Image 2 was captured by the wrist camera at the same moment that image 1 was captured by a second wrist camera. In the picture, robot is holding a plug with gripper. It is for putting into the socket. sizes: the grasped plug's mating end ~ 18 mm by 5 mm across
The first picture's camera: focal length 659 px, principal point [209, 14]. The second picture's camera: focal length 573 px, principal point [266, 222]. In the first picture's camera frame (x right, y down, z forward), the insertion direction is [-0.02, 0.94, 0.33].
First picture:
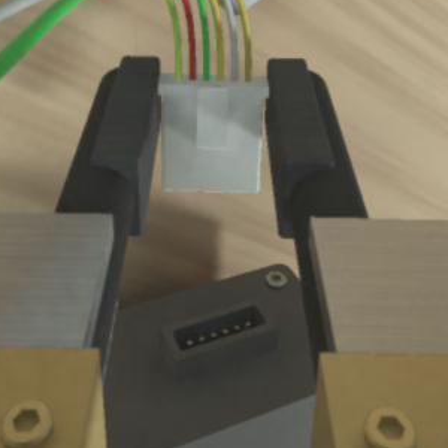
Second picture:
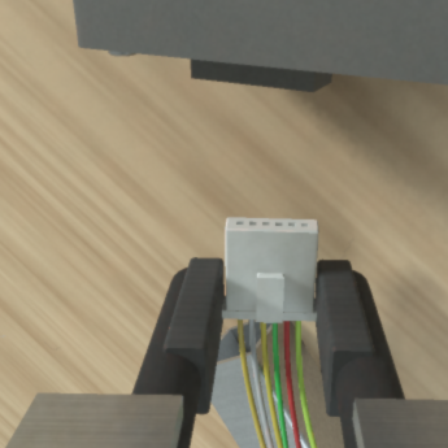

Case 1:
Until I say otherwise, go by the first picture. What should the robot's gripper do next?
Swing the plug's rear end 3° to the near side, pivoting on its leading end. Turn it 24° counterclockwise, as seen from its rear end. Move the plug 2.5 mm right and 5.4 mm to the near side. Then slide it straight in.
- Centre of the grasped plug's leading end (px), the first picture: [210, 185]
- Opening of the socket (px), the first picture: [219, 327]
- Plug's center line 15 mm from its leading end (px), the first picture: [212, 112]
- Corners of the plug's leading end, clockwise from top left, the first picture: [163, 177], [257, 180], [258, 194], [161, 191]
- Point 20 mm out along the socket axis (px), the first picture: [222, 242]
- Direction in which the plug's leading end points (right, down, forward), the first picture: [-0.03, 0.96, 0.28]
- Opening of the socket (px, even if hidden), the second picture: [260, 80]
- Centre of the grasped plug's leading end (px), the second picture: [272, 223]
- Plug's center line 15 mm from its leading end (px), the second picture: [270, 287]
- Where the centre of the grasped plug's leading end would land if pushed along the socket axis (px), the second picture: [275, 74]
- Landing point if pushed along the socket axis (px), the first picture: [207, 306]
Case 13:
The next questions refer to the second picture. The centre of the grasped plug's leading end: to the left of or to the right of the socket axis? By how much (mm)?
2.5 mm right
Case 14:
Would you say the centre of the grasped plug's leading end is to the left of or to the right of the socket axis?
Right
